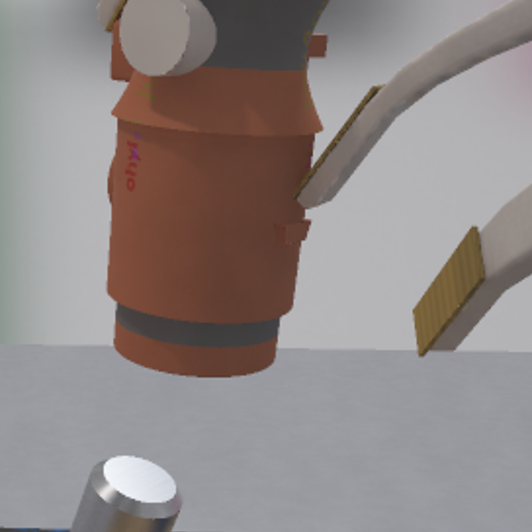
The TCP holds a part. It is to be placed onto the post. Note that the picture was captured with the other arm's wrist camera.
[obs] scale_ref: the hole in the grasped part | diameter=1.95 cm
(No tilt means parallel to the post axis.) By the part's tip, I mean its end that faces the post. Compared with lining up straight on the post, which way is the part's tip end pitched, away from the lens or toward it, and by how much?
Toward the lens, 6°
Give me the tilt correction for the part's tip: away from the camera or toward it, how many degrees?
Away from the camera, 6°
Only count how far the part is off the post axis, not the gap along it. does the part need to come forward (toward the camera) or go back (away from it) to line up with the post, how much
forward, 2.0 mm
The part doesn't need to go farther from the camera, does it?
No, it doesn't.
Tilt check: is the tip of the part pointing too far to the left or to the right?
right
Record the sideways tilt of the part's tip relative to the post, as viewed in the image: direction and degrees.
Right, 15°
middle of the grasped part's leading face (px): (193, 350)
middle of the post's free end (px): (140, 478)
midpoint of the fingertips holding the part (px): (205, 111)
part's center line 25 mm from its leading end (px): (208, 207)
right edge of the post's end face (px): (175, 492)
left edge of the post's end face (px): (104, 465)
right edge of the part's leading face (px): (274, 360)
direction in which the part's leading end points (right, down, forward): [-0.06, 0.93, 0.36]
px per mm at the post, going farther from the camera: 2.9
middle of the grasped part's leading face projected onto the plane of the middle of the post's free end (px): (146, 475)
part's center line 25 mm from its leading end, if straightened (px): (244, 219)
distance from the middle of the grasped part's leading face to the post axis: 2.1 mm
